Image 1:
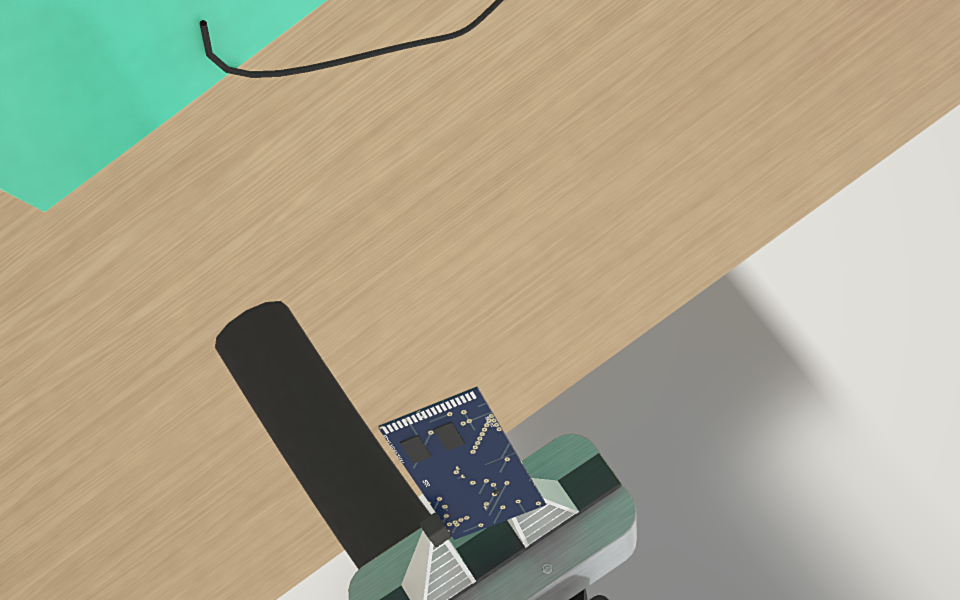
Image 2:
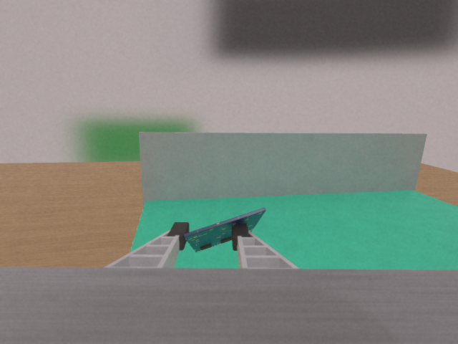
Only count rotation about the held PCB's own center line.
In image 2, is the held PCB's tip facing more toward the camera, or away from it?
away
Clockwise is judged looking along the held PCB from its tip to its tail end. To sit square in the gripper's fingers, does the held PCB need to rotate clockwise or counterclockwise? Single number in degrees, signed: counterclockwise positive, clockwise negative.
19.0
